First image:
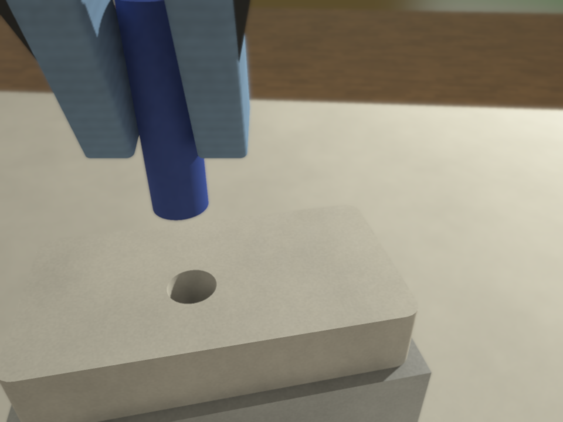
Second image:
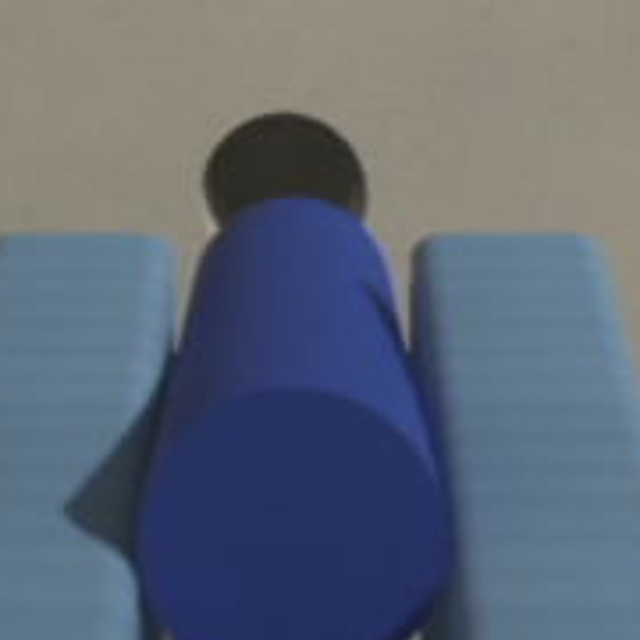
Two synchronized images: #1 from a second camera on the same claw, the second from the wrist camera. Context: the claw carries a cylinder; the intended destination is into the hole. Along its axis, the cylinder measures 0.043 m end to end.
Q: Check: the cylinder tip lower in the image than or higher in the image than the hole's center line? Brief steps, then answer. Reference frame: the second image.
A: Tip at (291, 296), hole at (283, 196)
Gap along the axis ≈ 26.3 mm
Pushed straight in, it lands at (291, 218)
Its miss has a component of 22.2 px toward the bottom of the picture
Scale that way ≈ 13.11 px/mm
Offset = 22.2 / 13.11 = 1.7 mm
Answer: Lower
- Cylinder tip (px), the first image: (180, 204)
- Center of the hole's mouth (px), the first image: (191, 286)
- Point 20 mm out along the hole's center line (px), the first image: (182, 223)
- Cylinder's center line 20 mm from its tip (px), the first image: (169, 121)
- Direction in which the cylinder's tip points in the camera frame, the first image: [0.00, 0.83, 0.56]
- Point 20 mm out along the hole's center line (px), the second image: (282, 248)
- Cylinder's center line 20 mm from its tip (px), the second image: (291, 383)
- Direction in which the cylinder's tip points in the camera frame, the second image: [0.00, -0.01, 1.00]
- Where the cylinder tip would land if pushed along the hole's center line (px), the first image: (193, 290)
